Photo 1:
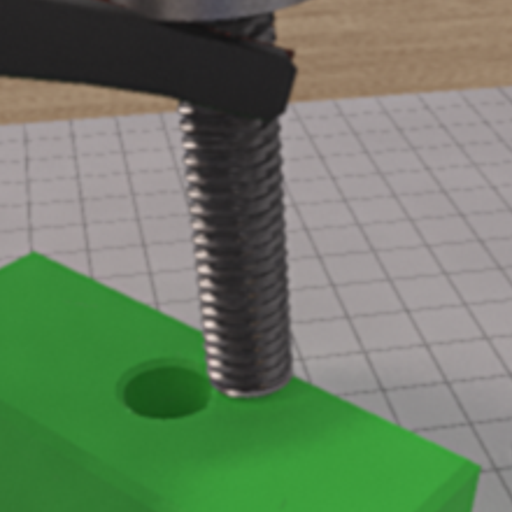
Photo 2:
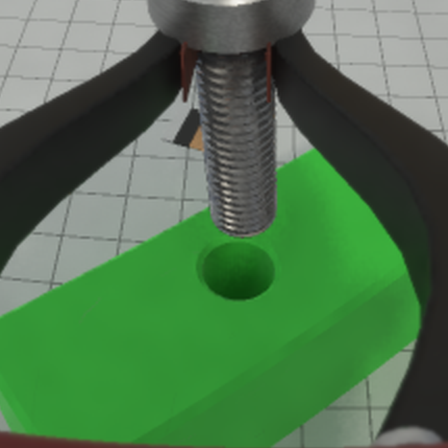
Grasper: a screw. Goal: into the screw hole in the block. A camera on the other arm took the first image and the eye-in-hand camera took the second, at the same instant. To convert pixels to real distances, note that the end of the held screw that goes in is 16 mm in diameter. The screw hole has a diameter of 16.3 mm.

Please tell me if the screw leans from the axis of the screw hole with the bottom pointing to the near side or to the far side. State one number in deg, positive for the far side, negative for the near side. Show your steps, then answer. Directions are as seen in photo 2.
If it were straight, the screw would be seen about 40° from end-on
It's seen about 37° from end-on
Its back end leans 40 - 37 = 3° to the near side, so its bottom points to the far side
=> 3
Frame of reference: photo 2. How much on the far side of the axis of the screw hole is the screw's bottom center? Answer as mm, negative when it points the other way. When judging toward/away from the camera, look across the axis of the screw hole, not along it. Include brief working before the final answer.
Photo 2: bottom at (243, 212), screw hole at (238, 267)
Photo 1: bottom at (250, 376), screw hole at (167, 387)
Let g be the gap along the axis, d the offset away from photo 2's camera, and s the offset to the right in photo 2
s ≈ 0.5 mm
In photo 2 it looks 12.8 mm out along the axis: 0.59 g + 0.81 d = 12.8
In photo 1 it looks 0.9 mm out along the axis: 0.81 g + 0.04 d - 0.59 s = 0.9
Solving: g = 0.7 mm, d = 15.3 mm
=> 15.3
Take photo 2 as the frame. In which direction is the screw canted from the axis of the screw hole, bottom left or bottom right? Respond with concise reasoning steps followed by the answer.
Bottom at (243, 212)
50 mm back along its center line: (234, 53)
If it were straight, that would be at (252, 44)
The difference has a component of 17.5 px left
At about 5.22 px/mm, that's 17.5 / 5.22 = 3.4 mm
Its back end leans asin(3.4 / 50) = 4° that way, so its bottom points right
=> Right
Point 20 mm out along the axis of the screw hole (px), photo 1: (159, 290)
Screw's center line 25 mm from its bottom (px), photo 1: (240, 248)
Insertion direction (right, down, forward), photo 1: [0.00, 0.72, 0.69]
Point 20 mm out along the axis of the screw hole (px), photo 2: (241, 209)
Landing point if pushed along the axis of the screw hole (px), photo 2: (243, 214)
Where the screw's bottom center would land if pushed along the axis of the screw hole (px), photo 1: (250, 379)
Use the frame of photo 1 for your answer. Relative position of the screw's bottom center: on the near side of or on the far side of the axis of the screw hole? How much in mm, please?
1.3 mm to the far side
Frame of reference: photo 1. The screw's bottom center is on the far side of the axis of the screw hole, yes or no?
Yes
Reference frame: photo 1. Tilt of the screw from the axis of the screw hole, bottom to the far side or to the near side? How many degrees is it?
3° to the near side
